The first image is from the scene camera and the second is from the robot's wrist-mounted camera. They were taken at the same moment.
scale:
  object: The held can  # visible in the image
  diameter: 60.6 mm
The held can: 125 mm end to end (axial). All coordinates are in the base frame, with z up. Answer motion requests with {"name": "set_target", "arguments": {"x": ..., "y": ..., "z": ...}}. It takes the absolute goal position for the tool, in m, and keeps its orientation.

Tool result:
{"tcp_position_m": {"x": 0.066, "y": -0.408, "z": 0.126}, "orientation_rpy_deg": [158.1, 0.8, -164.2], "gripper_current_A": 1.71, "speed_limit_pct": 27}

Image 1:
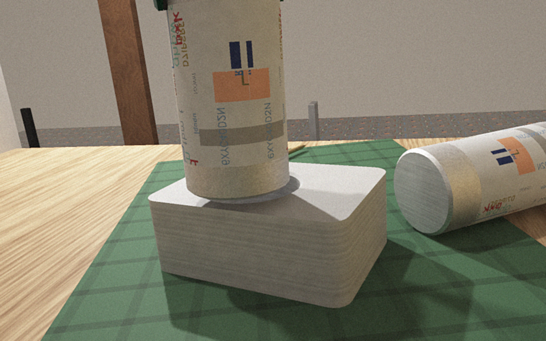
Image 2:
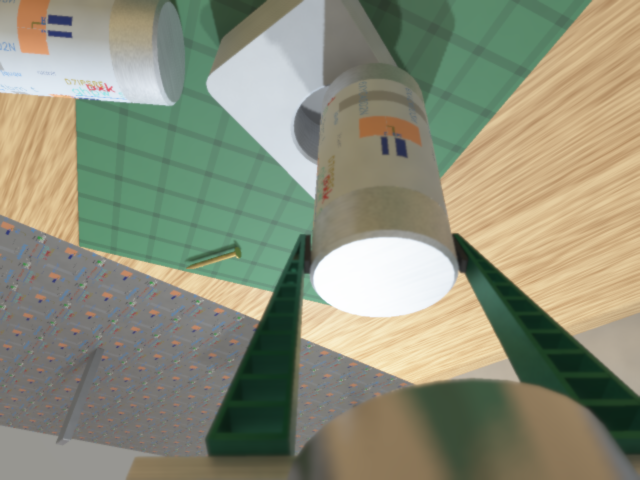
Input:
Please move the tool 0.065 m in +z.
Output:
{"name": "set_target", "arguments": {"x": 0.066, "y": -0.408, "z": 0.191}}
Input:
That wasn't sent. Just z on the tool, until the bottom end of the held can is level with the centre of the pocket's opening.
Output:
{"name": "set_target", "arguments": {"x": 0.066, "y": -0.408, "z": 0.116}}
